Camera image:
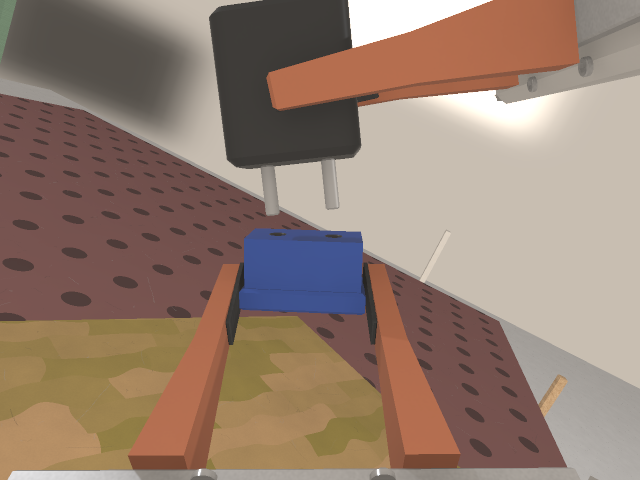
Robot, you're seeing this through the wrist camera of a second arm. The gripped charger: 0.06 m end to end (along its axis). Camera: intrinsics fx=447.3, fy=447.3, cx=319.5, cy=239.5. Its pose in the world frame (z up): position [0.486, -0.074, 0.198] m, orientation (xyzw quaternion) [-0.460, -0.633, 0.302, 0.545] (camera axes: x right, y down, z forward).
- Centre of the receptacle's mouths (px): x=305, y=235
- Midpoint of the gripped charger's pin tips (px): x=302, y=212
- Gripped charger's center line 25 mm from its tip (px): x=294, y=131
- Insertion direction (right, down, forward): [-0.02, 0.98, 0.21]
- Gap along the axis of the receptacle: 9.3 mm
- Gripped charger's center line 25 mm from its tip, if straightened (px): x=304, y=130
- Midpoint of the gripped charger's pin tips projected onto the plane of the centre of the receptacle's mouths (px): x=302, y=241
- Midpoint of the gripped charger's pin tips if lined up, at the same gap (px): x=306, y=207

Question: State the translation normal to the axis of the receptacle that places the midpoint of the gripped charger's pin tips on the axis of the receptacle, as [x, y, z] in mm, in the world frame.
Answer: [-10.1, 1.0, -0.1]

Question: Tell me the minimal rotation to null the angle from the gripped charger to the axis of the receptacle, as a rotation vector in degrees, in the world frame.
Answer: [-7, 5, 2]

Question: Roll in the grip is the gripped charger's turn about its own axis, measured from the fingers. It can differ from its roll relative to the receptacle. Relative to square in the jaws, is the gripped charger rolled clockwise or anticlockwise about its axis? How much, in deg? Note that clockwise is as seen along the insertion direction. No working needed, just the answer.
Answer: 0°

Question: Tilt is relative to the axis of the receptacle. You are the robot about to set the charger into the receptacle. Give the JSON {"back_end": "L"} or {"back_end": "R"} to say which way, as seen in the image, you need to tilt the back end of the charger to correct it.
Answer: {"back_end": "R"}

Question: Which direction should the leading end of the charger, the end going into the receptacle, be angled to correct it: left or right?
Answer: left

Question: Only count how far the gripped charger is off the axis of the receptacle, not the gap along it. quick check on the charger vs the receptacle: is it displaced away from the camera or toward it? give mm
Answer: toward the camera, 10.1 mm

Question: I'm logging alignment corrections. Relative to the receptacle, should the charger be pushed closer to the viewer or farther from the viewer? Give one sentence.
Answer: It should be pushed farther from the viewer.

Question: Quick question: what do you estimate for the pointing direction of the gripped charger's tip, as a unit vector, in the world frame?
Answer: [0.14, 0.50, -0.86]

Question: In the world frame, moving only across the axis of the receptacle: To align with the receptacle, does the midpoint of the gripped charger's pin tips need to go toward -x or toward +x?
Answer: -x

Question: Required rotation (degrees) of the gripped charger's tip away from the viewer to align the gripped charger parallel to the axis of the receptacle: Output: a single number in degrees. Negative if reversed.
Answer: +5

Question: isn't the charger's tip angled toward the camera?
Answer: yes

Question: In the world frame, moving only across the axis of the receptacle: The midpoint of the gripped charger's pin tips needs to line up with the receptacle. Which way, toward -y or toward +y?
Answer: +y
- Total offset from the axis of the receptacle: 10.1 mm
